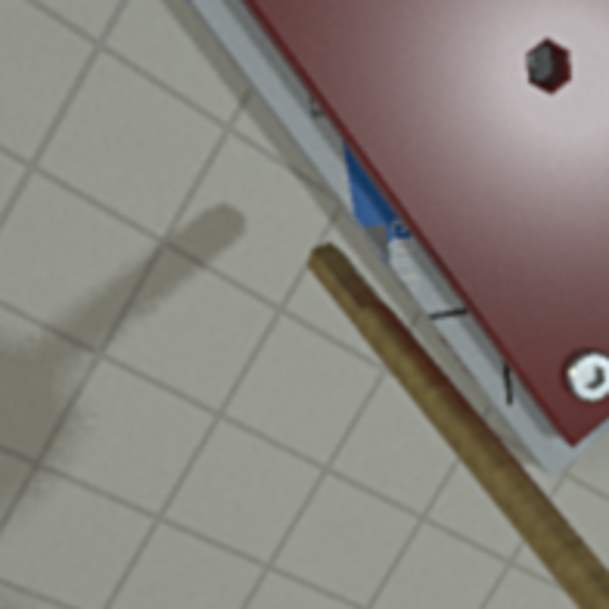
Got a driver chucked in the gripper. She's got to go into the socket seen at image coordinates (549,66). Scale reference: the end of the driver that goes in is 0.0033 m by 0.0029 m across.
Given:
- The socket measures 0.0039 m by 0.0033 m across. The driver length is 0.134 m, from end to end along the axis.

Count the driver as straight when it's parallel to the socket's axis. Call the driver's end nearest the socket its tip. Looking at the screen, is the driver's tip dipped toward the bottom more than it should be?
No

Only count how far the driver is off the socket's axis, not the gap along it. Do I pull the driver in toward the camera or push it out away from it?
Push it out away from the camera, 13.1 mm.

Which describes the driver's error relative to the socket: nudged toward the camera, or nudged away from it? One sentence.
It's nudged toward the camera.

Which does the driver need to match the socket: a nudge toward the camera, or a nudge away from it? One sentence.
It needs a nudge away from the camera.

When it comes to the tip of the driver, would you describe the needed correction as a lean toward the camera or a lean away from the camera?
Away

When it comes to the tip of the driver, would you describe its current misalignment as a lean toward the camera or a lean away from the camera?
Toward

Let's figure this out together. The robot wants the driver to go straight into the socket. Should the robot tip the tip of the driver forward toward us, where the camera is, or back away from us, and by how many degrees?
Back away from us, 14 degrees.

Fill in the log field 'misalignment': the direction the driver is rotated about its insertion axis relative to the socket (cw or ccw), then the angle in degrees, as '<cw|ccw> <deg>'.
cw 17

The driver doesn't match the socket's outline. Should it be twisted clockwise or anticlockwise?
anticlockwise

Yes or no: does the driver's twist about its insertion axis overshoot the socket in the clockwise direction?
Yes

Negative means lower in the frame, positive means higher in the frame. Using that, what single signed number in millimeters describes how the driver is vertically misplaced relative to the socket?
-22.7 mm
